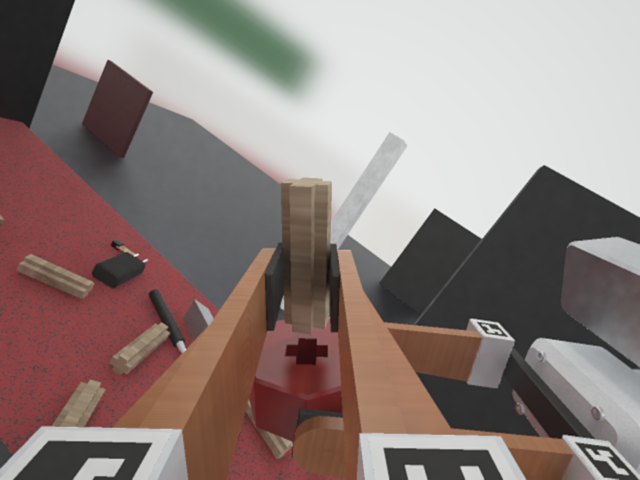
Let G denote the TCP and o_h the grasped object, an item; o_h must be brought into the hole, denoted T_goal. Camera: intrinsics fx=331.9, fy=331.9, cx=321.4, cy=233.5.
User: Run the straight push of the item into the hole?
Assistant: No. Tilt the item's back end 3 degrees away from the viewer, pivoting on its tip. Roll it 12 degrees anticlockwise, as seen from its back end. Shift the item 4.6 mm toward the viewer. Then slide it straight in.
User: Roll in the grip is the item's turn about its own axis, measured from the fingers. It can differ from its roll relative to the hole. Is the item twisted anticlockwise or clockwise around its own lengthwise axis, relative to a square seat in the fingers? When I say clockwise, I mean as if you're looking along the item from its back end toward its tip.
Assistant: Clockwise
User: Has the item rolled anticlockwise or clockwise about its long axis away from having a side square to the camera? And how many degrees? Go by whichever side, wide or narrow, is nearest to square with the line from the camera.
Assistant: 15 degrees clockwise
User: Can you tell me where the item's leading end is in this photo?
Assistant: (306, 320)
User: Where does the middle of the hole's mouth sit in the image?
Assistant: (306, 350)
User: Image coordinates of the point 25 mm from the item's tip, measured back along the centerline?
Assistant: (306, 265)
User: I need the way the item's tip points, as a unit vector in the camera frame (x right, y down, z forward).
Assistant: [-0.02, 0.94, 0.33]
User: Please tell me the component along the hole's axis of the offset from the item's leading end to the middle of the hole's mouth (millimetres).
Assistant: 10.9
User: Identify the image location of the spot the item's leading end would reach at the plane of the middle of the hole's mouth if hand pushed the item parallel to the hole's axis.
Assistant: (306, 343)
